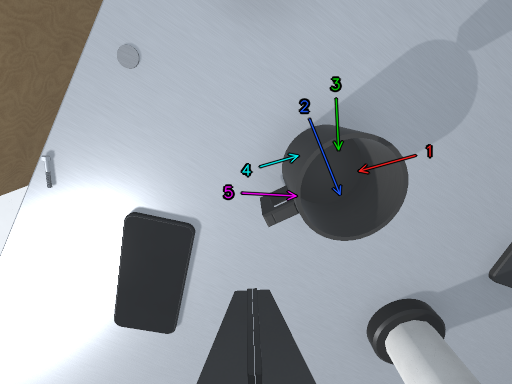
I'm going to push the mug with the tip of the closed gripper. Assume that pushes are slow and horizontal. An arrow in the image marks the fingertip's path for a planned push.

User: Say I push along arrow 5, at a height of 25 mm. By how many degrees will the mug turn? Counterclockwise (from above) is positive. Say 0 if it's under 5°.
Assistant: 24
